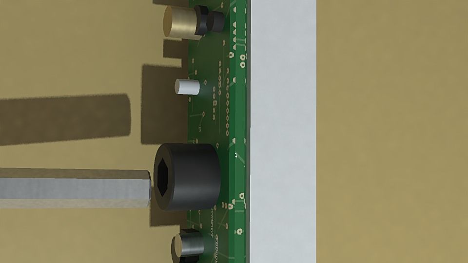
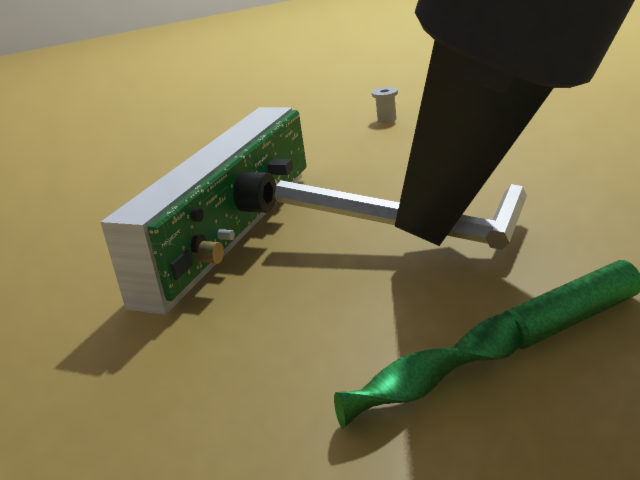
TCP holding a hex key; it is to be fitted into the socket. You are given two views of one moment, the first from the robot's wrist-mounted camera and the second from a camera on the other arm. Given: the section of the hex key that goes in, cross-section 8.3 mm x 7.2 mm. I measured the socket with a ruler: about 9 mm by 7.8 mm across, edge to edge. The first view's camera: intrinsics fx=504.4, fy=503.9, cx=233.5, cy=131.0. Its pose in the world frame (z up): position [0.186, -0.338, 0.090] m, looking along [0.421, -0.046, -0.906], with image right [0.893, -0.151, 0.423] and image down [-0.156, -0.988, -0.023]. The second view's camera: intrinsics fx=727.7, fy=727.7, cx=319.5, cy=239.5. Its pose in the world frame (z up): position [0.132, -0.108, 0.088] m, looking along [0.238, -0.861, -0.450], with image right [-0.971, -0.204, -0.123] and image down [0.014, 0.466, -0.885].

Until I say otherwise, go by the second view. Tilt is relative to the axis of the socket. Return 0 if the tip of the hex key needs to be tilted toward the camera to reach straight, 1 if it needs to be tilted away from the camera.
1
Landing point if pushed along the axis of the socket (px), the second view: (271,190)
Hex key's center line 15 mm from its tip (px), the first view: (78,188)
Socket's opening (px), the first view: (162,177)
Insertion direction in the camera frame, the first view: [0.91, 0.02, 0.42]
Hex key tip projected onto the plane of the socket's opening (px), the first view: (162,188)
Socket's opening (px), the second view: (268,192)
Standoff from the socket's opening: 3 mm
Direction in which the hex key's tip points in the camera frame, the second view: [-0.92, -0.20, 0.34]
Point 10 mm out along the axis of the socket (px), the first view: (117,178)
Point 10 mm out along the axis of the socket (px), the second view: (292,194)
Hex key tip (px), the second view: (277,190)
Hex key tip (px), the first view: (149,188)
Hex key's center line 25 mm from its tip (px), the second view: (338,202)
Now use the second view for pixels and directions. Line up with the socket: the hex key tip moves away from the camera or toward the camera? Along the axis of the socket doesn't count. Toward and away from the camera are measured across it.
Toward
